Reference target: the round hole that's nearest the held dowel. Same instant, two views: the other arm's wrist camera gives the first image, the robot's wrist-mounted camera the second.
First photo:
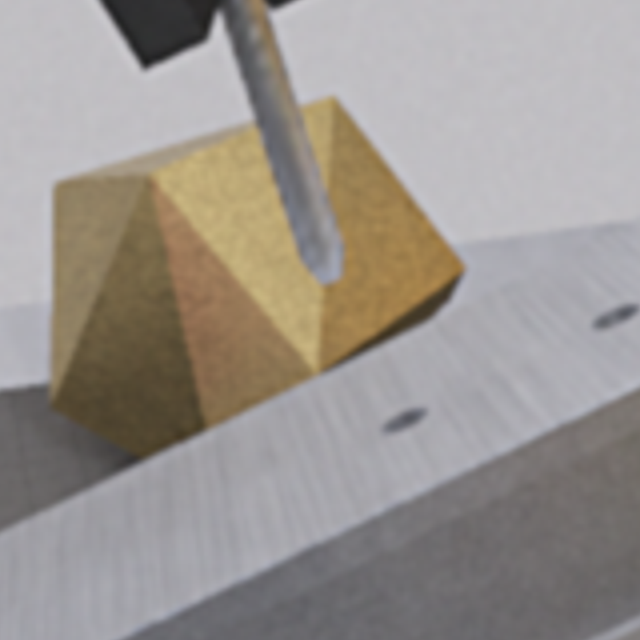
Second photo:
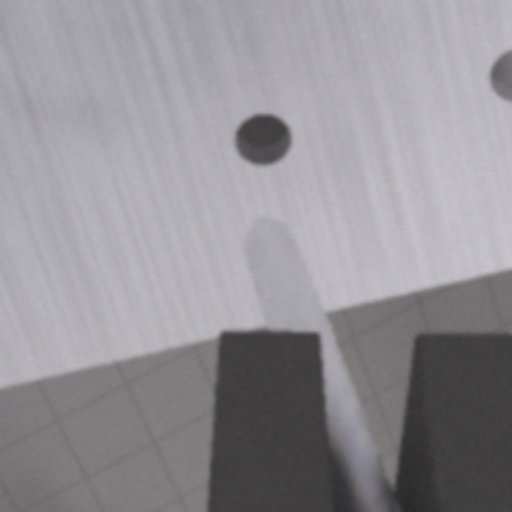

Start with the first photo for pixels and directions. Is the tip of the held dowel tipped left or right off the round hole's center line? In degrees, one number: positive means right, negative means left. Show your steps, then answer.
Tip at (330, 278)
30 mm back along its center line: (249, 30)
If it were straight, that would be at (215, 42)
The difference has a component of 36.2 px right
At about 9.09 px/mm, that's 36.2 / 9.09 = 4.0 mm
Its tail end leans asin(4.0 / 30) = 8° that way, so its tip points left
So: -8

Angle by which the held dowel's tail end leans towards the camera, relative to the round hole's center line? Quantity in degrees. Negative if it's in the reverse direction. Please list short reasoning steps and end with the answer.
If it were straight, the held dowel would be seen about 76° from end-on
It's seen about 73° from end-on
Its tail end leans 76 - 73 = 3° towards the camera, so its tip points away from the camera
So: 3
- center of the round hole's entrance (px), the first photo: (404, 420)
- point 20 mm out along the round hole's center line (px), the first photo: (332, 272)
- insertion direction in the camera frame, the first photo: [0.44, 0.85, 0.28]
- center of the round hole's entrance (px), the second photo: (263, 139)
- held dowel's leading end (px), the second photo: (264, 228)
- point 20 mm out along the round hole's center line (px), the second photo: (270, 230)
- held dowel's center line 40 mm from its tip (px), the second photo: (353, 480)
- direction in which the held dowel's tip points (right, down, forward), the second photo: [-0.13, -0.57, 0.81]
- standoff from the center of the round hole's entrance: 19.4 mm
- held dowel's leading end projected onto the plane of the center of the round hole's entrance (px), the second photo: (258, 140)
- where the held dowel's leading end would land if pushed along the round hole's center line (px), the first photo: (400, 422)

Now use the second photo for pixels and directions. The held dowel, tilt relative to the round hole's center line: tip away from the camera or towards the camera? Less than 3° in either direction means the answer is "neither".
neither

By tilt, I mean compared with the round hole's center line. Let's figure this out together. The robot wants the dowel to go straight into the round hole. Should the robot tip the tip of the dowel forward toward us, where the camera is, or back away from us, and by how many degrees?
Back away from us, 2 degrees.
